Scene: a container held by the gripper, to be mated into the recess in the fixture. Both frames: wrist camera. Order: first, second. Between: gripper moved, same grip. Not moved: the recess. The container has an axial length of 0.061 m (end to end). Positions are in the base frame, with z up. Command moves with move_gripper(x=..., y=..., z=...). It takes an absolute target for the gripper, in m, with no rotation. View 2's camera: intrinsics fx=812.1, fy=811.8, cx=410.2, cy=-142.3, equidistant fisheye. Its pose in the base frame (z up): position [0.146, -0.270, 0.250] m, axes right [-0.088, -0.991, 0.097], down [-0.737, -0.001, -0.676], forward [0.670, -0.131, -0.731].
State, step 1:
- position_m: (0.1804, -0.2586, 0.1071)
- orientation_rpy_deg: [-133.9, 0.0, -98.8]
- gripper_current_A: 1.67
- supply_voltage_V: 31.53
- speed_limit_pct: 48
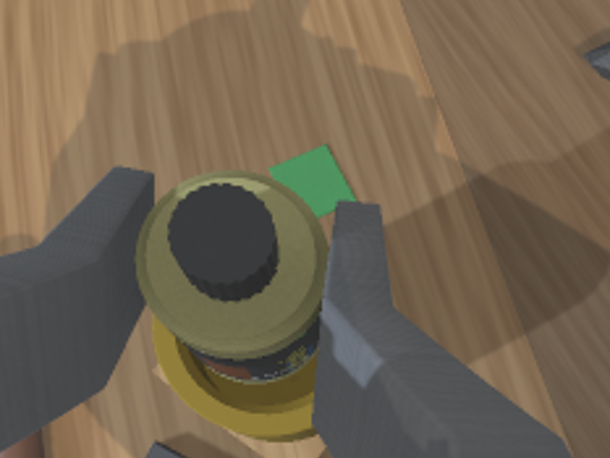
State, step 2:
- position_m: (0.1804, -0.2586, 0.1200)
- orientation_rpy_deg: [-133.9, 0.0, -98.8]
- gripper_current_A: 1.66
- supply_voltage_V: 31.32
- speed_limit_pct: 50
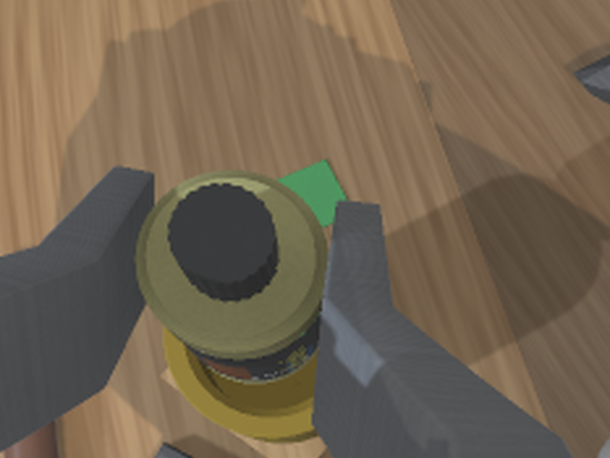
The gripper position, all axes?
(0.1804, -0.2586, 0.1200)
